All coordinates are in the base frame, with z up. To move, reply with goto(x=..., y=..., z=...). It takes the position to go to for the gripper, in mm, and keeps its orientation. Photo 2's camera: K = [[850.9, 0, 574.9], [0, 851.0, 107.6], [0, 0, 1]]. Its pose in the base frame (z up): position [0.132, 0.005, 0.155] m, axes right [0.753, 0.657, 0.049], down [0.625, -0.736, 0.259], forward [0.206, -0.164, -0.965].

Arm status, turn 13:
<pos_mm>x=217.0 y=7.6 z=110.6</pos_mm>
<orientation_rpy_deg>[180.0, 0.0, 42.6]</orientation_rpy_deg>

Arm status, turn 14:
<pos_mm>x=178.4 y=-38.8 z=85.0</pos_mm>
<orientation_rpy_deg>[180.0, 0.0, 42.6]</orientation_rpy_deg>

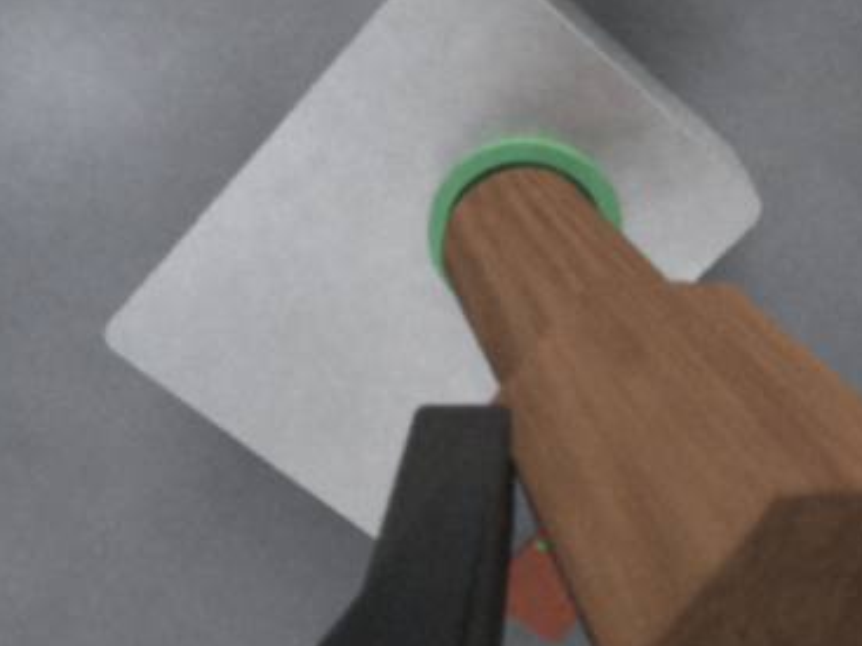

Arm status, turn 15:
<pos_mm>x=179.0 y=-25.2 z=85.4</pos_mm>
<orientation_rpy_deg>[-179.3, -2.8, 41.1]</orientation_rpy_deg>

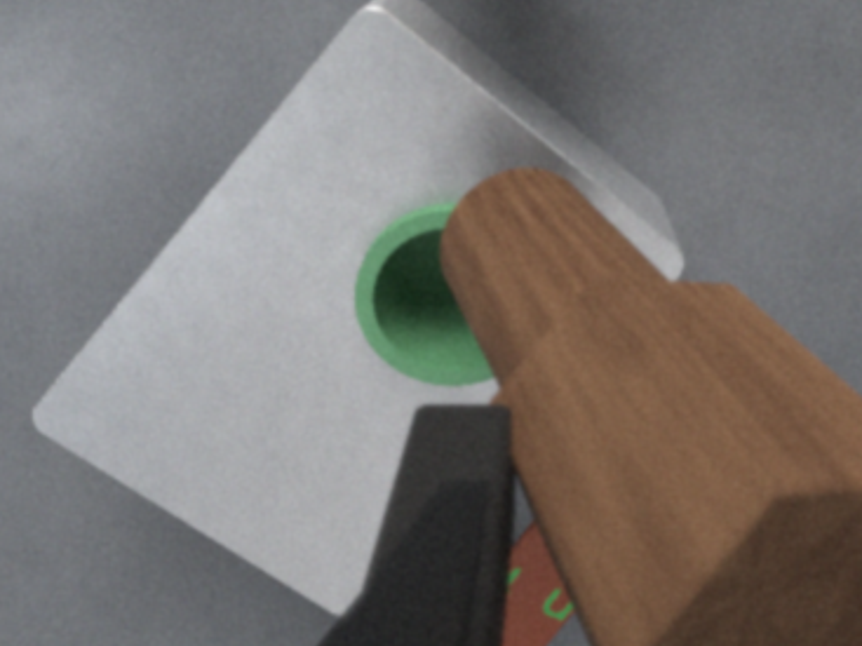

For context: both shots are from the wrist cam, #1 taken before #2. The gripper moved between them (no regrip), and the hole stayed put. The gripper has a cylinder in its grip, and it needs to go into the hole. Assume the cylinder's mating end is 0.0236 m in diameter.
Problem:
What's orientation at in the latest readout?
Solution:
[-179.3, -2.8, 41.1]

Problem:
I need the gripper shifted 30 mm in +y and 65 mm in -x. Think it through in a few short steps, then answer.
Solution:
Now at x=179.0 y=-25.2 z=85.4
Move by x=-65.0 y=30.0 z=0.0
x: 179.0 - 65.0 = 114.0
y: -25.2 + 30.0 = 4.8
z: 85.4 + 0.0 = 85.4
=> goto(x=114.0, y=4.8, z=85.4)
